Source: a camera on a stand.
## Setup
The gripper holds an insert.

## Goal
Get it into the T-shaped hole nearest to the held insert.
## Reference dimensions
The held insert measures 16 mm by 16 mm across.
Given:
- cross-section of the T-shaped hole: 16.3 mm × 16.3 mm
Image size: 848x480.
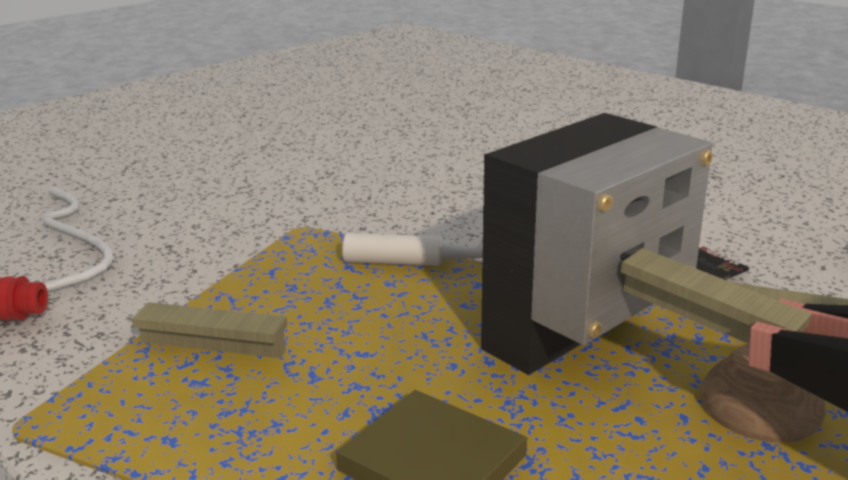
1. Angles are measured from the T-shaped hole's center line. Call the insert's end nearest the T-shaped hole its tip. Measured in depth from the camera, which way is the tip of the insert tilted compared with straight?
Toward the camera
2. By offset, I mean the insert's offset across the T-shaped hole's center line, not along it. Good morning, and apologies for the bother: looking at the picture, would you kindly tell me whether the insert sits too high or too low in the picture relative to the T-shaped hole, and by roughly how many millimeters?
Too low, by 2.4 mm
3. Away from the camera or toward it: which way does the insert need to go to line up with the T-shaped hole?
away
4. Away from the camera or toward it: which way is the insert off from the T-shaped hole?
toward
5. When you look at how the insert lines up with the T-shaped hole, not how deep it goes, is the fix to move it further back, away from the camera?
Yes
